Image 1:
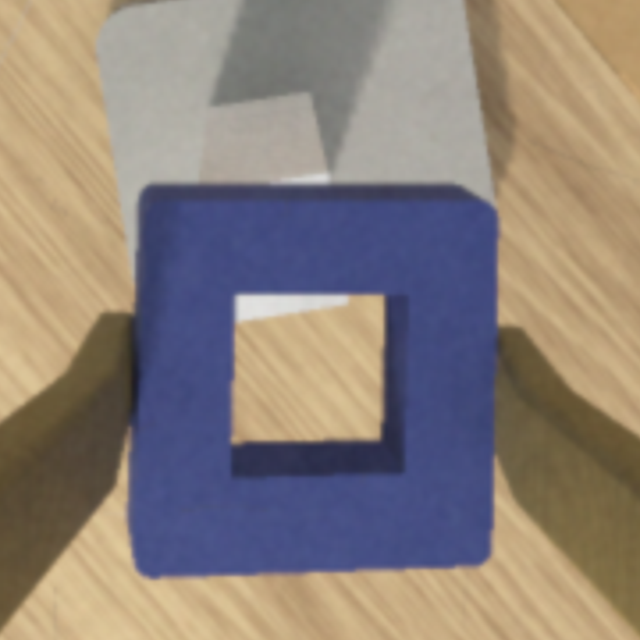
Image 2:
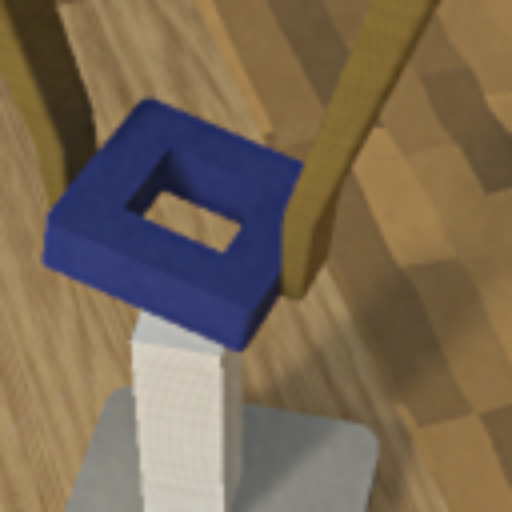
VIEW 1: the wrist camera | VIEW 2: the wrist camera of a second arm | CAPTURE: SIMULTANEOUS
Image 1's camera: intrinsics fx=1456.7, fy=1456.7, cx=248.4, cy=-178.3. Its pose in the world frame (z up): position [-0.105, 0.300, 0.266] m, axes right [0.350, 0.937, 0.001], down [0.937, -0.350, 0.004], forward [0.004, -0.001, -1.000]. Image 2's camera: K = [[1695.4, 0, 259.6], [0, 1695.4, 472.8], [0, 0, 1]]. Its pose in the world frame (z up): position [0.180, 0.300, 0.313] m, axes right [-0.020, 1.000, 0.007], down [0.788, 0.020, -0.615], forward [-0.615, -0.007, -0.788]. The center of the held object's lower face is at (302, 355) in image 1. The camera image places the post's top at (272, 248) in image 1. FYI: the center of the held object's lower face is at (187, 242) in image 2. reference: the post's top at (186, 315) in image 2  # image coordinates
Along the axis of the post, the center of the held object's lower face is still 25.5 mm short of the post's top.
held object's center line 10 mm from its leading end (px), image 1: (319, 382)
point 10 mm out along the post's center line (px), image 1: (274, 271)
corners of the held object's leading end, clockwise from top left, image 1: (138, 182), (470, 183), (463, 525), (125, 536)
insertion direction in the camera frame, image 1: [0.00, 0.00, 1.00]
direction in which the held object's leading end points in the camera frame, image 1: [-0.15, 0.06, 0.99]
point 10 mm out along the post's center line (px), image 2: (185, 279)
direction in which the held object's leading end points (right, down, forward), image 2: [-0.17, 0.61, 0.77]
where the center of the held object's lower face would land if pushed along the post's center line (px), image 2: (191, 337)
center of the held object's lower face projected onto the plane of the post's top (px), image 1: (295, 285)
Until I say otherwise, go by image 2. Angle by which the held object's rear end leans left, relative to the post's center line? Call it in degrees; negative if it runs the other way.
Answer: -9
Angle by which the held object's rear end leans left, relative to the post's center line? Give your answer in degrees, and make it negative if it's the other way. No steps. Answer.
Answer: -9
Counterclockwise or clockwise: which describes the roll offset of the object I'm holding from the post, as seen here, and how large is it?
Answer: Clockwise, 11°.
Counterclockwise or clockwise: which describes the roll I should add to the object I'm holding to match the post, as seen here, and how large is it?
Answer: Counterclockwise, 11°.
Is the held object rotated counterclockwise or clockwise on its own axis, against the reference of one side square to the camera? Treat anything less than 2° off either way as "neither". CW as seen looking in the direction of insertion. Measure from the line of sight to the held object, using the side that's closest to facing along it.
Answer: clockwise
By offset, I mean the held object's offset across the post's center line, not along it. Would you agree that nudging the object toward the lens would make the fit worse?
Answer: Yes
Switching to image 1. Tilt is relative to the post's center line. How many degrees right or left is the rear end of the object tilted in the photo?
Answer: 9° right.
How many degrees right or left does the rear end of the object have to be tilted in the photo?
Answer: 9° left.
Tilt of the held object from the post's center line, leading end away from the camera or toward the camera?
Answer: away
